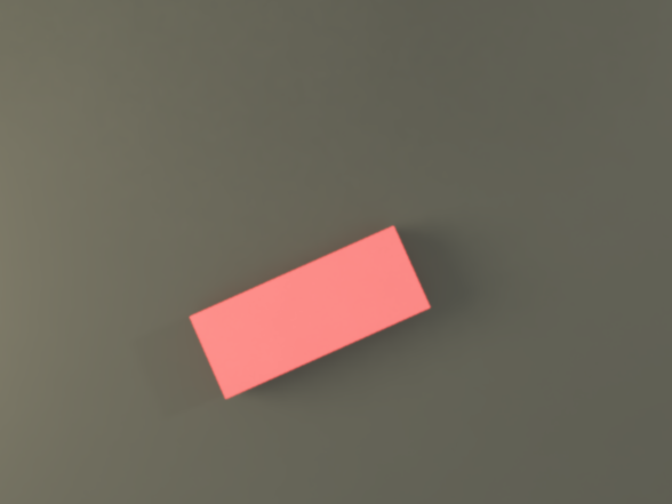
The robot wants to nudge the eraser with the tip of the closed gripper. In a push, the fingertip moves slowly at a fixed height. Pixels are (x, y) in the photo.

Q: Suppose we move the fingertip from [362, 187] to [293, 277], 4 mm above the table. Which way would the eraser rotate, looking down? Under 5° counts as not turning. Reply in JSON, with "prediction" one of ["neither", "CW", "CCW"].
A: {"prediction": "neither"}
